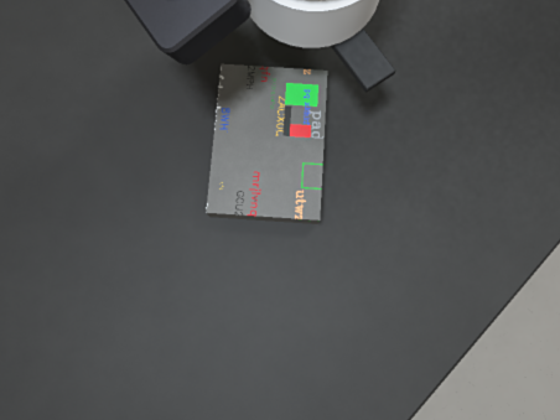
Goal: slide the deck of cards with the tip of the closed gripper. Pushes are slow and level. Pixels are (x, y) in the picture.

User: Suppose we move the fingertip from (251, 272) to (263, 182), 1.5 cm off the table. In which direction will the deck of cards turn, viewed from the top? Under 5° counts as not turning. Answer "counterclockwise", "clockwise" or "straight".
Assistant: straight

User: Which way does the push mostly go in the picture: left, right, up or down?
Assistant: up
